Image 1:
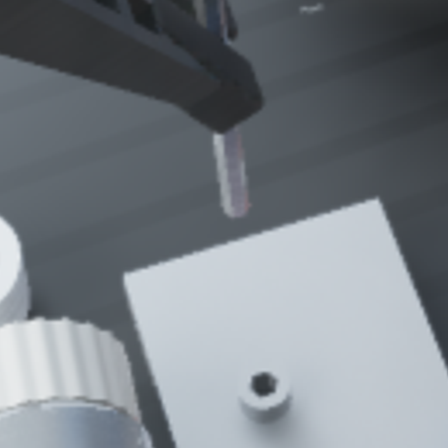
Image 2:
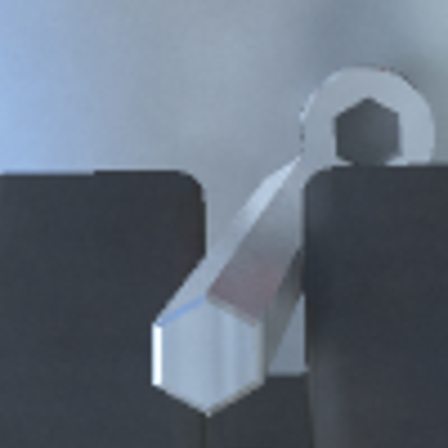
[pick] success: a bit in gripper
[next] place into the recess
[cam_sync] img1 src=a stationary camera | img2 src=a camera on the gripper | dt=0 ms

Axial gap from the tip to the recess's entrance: 0.0379 m
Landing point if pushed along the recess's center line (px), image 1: [254, 358]
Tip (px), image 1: [236, 208]
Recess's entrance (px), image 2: [368, 135]
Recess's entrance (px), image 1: [263, 384]
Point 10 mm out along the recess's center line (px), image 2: [375, 148]

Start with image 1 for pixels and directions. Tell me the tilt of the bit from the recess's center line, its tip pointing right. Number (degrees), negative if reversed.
0.4
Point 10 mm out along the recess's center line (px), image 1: [259, 347]

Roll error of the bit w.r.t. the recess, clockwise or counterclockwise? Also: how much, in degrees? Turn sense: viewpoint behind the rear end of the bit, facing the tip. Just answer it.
Clockwise, 0.4 degrees
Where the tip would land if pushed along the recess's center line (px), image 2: [289, 137]

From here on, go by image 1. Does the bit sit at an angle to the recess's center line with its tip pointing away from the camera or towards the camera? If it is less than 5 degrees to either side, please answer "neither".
neither
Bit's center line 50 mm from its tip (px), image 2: [211, 348]

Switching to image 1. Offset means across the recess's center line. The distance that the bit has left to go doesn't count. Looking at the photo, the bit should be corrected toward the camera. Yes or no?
Yes

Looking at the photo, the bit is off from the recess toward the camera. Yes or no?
No
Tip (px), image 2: [300, 197]
